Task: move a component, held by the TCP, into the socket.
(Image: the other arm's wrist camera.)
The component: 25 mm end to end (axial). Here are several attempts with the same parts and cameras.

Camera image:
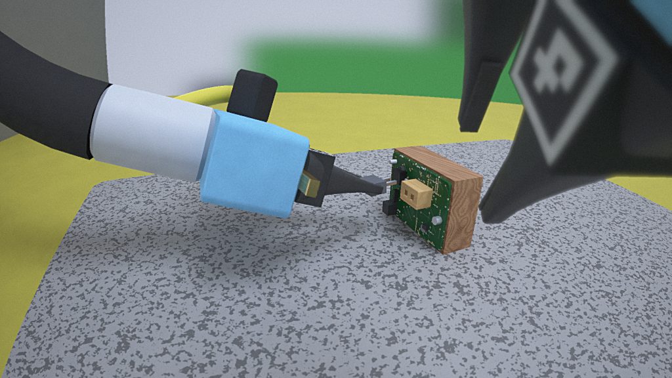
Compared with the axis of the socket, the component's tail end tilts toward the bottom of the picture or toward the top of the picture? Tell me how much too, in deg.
4 deg down
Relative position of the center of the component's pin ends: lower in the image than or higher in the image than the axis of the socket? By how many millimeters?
12 mm higher
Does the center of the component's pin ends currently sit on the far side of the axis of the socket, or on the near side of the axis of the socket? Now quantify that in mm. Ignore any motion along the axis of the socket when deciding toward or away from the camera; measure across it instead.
18 mm to the far side
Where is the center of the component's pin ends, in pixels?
(392, 180)

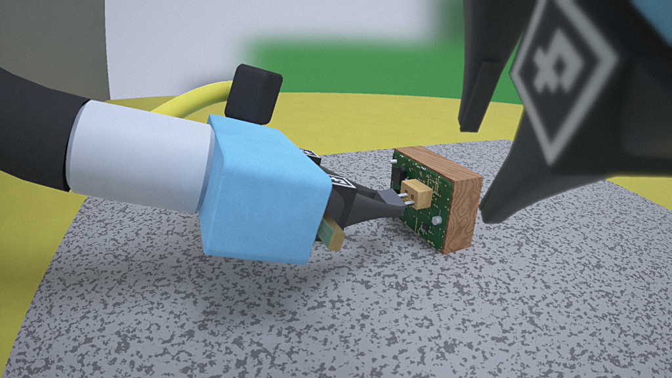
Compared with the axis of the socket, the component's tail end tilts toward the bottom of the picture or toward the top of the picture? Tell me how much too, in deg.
1 deg down
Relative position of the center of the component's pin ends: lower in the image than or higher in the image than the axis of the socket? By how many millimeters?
3 mm lower
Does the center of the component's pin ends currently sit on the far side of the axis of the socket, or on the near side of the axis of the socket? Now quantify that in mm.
6 mm to the near side
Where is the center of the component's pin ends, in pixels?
(409, 199)

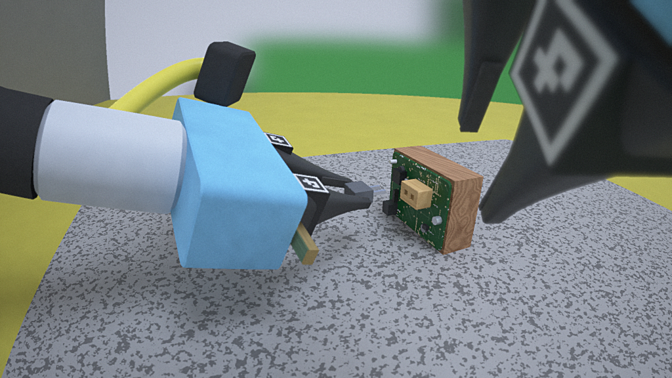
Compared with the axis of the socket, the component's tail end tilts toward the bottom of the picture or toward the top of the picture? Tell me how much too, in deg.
0 deg
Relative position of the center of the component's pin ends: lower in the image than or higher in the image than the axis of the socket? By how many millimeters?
7 mm higher
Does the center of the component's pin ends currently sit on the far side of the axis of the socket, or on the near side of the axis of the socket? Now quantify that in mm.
1 mm to the far side
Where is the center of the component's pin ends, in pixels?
(382, 189)

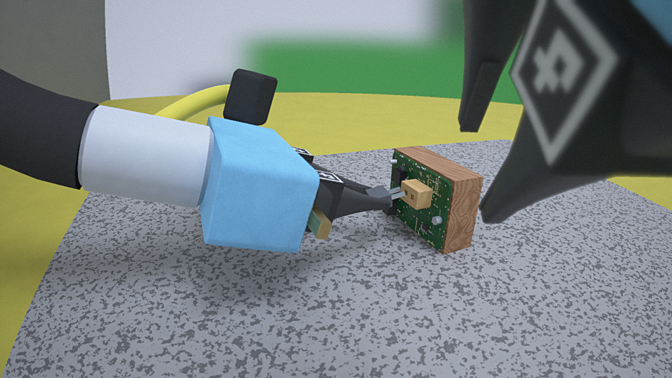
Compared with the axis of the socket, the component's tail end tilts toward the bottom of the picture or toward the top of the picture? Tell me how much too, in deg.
6 deg down
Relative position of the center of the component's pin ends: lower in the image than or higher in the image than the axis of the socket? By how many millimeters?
3 mm higher
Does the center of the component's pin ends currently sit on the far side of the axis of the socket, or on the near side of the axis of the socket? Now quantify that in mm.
3 mm to the far side
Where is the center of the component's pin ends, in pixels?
(402, 191)

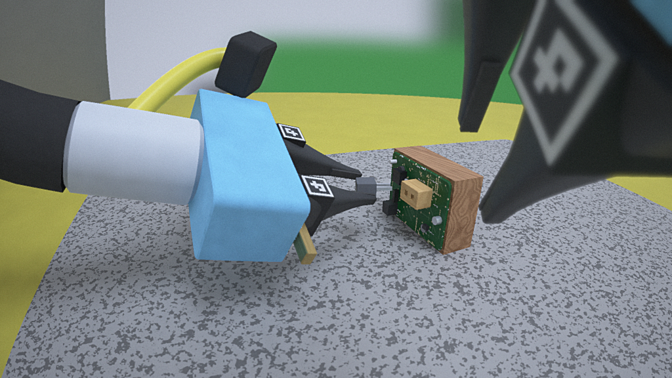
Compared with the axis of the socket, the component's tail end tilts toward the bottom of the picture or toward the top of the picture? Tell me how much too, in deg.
9 deg up
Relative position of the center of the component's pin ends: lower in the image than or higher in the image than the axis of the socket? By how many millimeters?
8 mm higher
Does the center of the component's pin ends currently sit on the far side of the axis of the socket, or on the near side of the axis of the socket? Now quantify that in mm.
6 mm to the far side
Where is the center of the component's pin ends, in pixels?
(390, 186)

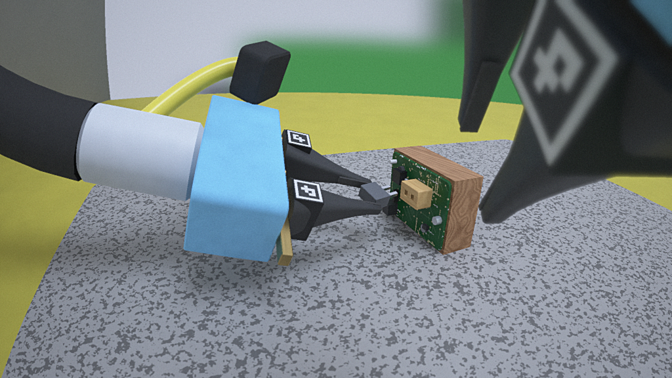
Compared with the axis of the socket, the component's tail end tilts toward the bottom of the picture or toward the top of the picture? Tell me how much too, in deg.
5 deg down
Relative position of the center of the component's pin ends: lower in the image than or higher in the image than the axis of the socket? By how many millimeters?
5 mm higher
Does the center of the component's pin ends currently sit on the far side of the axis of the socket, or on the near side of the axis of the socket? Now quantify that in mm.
9 mm to the far side
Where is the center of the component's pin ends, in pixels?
(392, 190)

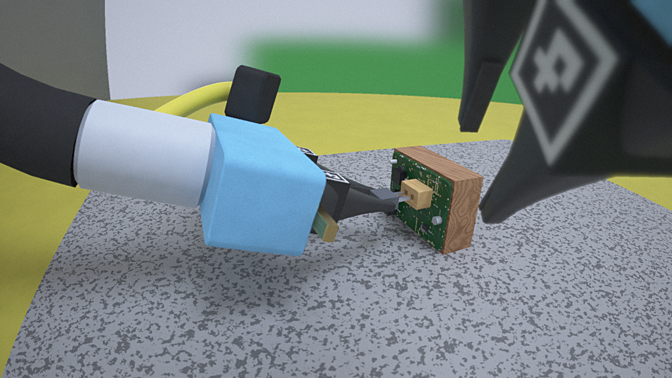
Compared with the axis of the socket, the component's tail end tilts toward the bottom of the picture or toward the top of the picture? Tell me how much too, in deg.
0 deg
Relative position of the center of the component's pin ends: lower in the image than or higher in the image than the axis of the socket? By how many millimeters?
0 mm
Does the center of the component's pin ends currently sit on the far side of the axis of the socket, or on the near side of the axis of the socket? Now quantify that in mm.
0 mm
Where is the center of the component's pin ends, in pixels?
(406, 195)

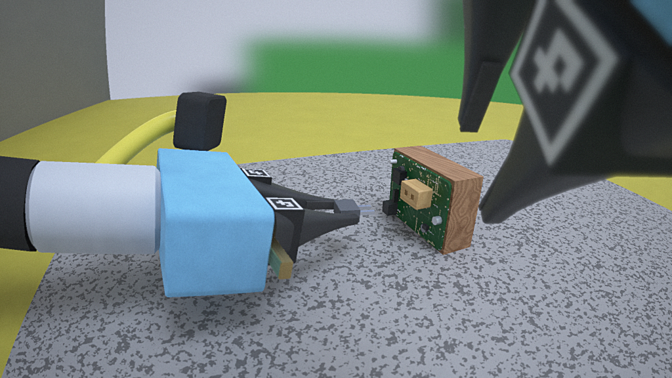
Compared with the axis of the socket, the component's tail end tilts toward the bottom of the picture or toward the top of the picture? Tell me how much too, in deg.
7 deg up
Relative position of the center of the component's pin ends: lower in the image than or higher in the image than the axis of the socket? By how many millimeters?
5 mm lower
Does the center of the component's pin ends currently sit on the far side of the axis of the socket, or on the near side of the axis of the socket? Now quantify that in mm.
2 mm to the far side
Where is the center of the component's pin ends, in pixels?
(372, 209)
